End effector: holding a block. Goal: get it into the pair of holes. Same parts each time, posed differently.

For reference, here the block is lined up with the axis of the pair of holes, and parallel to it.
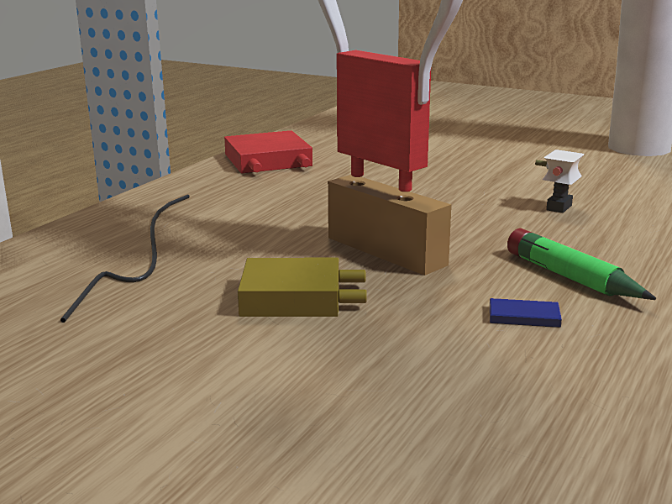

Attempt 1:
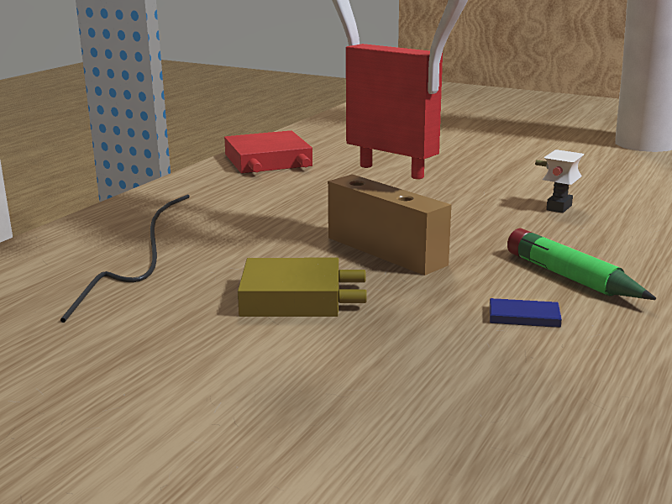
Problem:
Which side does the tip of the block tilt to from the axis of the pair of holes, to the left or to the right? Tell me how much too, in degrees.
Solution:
0°

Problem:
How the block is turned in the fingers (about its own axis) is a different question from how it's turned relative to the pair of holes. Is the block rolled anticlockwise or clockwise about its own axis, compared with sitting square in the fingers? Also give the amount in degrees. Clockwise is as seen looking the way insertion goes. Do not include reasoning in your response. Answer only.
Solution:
6° anticlockwise

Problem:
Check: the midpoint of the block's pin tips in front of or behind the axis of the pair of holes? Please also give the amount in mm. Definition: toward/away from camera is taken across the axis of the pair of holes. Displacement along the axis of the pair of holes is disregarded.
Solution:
17.9 mm behind

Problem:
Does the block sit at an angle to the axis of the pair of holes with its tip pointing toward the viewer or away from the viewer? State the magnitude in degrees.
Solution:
1° toward

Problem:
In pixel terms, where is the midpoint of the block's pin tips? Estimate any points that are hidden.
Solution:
(391, 171)

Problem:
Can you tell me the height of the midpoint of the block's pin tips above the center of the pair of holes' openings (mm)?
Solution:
7.1

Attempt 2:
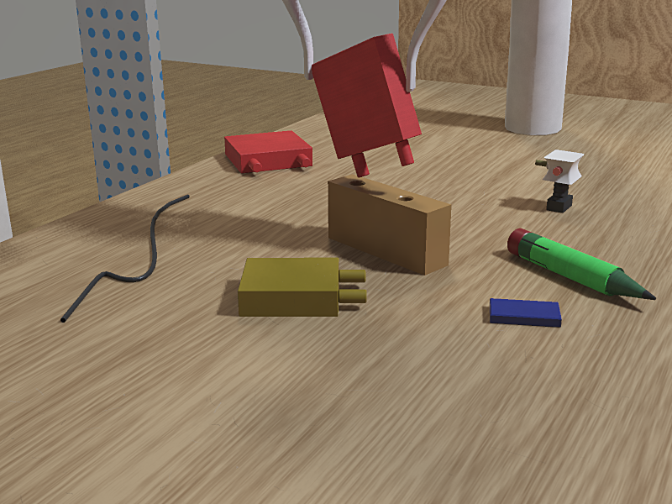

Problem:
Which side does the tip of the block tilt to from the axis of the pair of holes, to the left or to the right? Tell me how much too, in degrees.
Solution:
17° right

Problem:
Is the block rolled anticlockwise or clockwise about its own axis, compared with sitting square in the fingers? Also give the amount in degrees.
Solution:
15° clockwise

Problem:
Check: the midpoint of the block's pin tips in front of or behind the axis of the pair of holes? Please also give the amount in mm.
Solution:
3.9 mm behind

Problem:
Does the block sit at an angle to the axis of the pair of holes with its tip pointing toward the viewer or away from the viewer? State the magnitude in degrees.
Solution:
15° toward

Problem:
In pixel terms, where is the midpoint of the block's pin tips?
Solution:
(385, 170)

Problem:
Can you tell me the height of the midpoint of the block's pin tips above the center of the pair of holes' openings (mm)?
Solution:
12.2

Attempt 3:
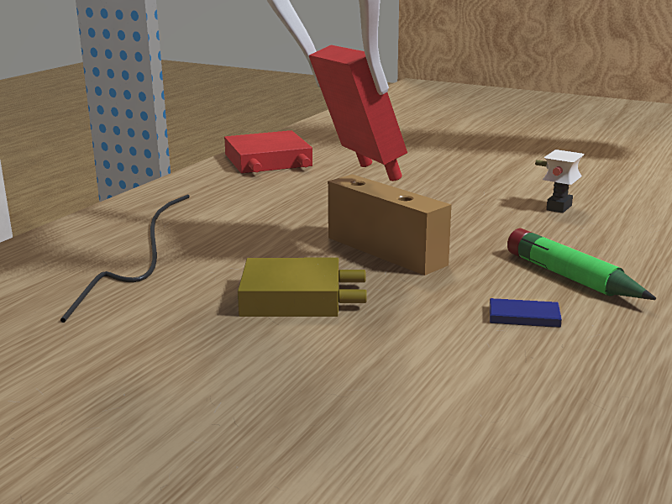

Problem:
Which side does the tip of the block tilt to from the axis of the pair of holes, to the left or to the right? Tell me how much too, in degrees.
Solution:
19° right

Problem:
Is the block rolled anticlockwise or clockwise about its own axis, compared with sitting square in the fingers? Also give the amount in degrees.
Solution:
9° clockwise

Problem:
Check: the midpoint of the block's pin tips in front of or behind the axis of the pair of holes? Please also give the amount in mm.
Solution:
0.1 mm in front

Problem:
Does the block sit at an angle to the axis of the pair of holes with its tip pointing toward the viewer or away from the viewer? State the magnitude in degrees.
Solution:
5° away

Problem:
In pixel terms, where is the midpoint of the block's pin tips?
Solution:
(380, 171)

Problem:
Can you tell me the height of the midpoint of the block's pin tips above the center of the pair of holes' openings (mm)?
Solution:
13.0

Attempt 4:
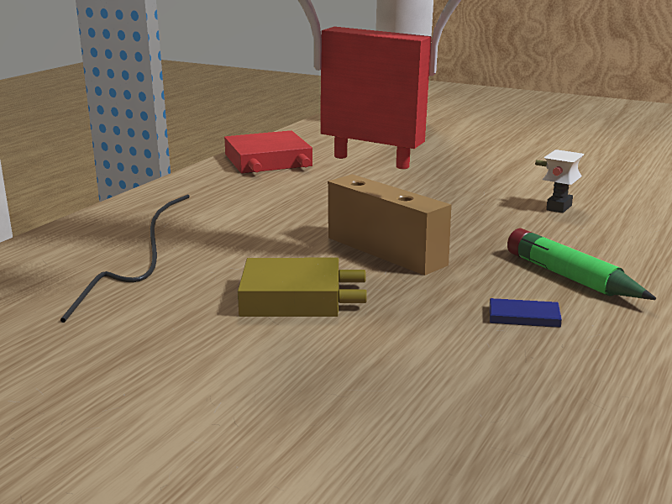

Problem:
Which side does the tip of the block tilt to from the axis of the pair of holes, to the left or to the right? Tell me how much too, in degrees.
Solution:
1° left

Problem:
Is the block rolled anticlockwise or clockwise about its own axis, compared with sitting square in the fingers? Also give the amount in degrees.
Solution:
18° clockwise

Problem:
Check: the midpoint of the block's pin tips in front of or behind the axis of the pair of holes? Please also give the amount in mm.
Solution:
7.1 mm in front

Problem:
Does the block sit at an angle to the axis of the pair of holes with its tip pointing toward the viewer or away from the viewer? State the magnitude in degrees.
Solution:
2° away

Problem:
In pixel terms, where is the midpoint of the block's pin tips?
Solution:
(371, 162)

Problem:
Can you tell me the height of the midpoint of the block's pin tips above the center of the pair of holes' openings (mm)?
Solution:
21.1

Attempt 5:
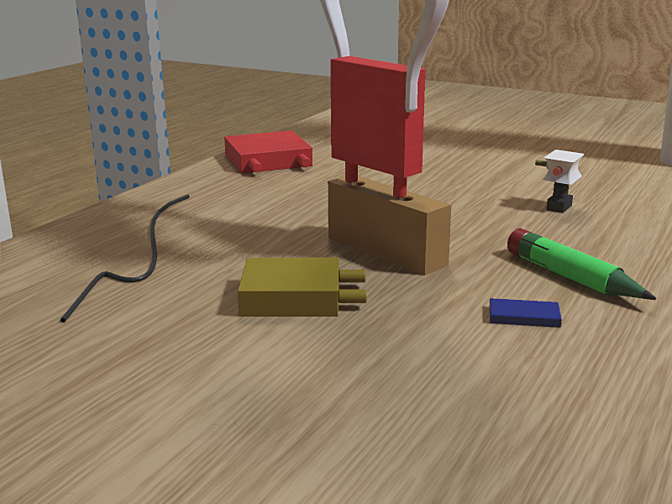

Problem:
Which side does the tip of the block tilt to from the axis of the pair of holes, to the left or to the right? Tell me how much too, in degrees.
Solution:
0°

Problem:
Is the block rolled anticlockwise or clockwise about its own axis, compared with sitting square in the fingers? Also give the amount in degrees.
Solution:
10° anticlockwise

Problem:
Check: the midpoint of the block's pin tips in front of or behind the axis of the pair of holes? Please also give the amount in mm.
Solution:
0.6 mm in front

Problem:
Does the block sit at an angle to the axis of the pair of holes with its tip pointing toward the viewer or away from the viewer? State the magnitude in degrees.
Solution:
0°

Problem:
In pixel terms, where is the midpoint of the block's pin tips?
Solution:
(375, 188)

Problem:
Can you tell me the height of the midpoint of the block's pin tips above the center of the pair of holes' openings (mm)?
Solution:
1.7

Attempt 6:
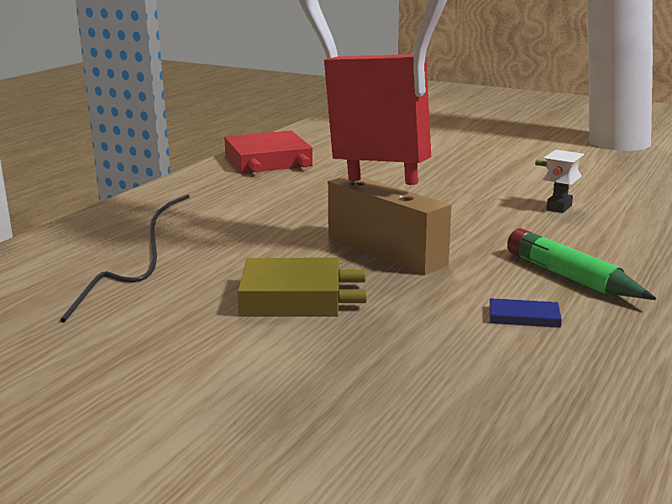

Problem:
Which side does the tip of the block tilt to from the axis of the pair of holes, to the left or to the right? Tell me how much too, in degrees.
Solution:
5° right

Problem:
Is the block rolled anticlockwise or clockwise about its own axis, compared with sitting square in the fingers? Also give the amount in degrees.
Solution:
10° anticlockwise

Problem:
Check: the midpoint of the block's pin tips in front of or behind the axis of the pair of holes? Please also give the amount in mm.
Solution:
5.0 mm behind

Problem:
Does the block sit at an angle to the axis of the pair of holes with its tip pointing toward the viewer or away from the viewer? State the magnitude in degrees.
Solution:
4° toward

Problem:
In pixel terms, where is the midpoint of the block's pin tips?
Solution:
(382, 181)

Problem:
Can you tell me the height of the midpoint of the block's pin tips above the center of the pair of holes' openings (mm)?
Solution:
4.4

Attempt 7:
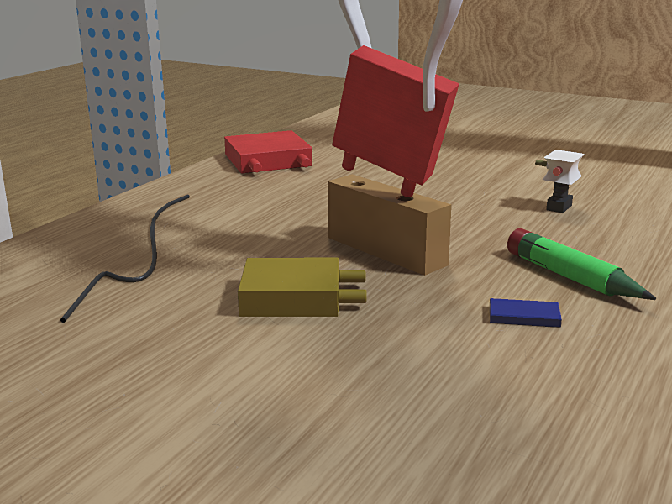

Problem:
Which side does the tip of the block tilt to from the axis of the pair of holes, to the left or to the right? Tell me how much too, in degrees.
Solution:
11° left

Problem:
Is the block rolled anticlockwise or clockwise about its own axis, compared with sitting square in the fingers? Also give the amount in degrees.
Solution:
27° anticlockwise

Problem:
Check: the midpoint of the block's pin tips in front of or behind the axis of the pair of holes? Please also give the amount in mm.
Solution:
2.3 mm in front

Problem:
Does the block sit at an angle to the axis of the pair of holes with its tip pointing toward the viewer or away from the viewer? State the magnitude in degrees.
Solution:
16° away

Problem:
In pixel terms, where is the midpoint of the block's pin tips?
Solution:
(376, 180)

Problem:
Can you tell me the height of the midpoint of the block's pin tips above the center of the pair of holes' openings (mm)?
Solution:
7.5
